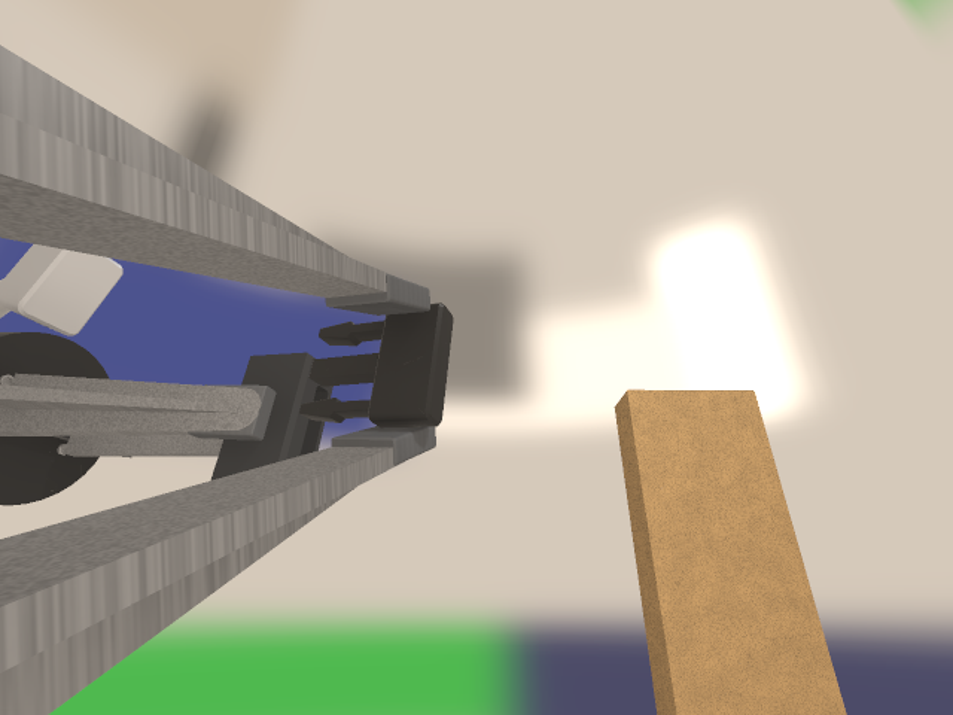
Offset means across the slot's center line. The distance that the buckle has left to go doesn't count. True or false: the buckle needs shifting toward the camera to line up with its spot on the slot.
False
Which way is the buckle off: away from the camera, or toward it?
toward
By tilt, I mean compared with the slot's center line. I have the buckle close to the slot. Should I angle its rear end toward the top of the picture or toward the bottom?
Bottom
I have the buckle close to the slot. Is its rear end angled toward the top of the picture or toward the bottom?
Top
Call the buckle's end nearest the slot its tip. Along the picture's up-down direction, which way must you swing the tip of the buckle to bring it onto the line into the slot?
Upward
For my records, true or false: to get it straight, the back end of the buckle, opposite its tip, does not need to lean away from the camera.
False
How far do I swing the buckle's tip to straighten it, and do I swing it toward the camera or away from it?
3°, toward the camera
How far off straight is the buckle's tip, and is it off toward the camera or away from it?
3°, away from the camera
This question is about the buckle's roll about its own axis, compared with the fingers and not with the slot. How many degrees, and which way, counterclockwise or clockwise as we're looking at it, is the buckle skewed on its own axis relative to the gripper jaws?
25 degrees clockwise
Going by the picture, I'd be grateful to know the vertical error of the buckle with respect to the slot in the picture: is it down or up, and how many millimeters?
Up, 19.5 mm
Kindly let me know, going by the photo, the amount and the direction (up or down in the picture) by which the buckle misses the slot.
Up, 19.5 mm
